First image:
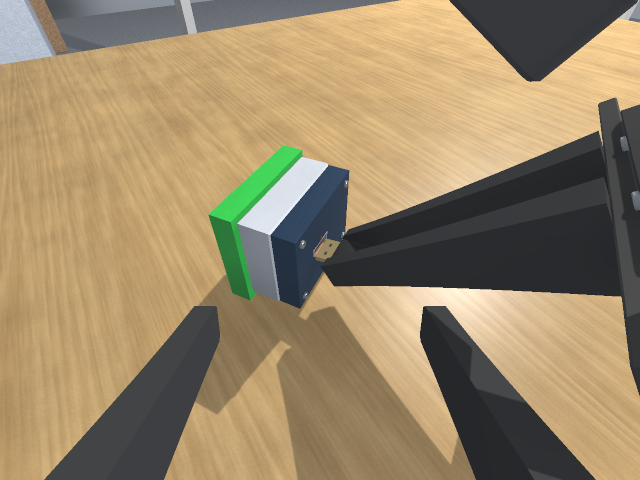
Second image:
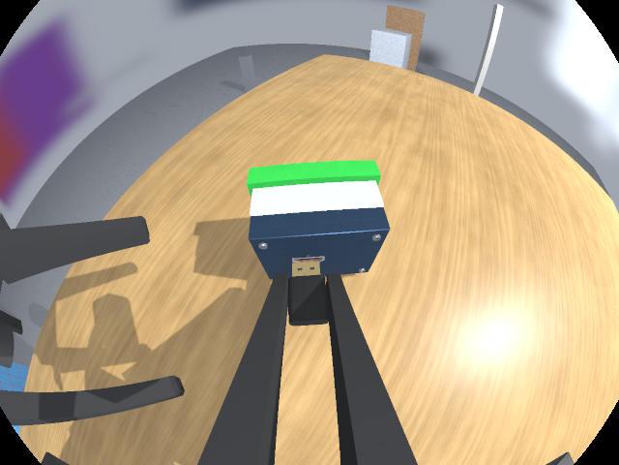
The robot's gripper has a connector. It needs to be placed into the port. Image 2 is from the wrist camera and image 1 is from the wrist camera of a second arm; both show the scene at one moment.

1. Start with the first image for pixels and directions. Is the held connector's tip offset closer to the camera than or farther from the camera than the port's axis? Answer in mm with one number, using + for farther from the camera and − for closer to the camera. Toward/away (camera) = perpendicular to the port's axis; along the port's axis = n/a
0
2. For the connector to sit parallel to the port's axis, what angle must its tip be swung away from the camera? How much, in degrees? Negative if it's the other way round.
-5
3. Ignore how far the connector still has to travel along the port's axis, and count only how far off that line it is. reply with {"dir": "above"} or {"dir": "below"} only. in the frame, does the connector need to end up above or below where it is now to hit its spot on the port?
{"dir": "above"}
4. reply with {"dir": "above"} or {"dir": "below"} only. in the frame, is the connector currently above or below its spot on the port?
{"dir": "below"}
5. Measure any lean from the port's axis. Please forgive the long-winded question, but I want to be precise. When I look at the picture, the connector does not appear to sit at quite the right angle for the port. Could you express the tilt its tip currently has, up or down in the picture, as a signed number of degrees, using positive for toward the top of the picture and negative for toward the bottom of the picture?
-4°
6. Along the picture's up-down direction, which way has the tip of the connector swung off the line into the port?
Downward
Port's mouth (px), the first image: (320, 245)
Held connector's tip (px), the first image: (321, 250)
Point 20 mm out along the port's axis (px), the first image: (355, 257)
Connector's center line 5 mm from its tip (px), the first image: (329, 252)
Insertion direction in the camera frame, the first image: [-0.90, -0.30, 0.31]
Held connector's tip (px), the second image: (305, 263)
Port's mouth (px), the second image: (308, 260)
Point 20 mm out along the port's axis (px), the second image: (311, 297)
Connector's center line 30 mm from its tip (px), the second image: (308, 319)
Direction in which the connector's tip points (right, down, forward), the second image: [-0.05, -0.77, 0.63]
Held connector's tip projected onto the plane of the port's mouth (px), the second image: (305, 262)
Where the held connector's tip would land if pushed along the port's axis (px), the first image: (319, 249)
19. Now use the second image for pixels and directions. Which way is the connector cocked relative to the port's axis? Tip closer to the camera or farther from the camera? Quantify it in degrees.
Farther, 7°
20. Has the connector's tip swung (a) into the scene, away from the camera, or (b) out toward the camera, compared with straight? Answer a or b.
a
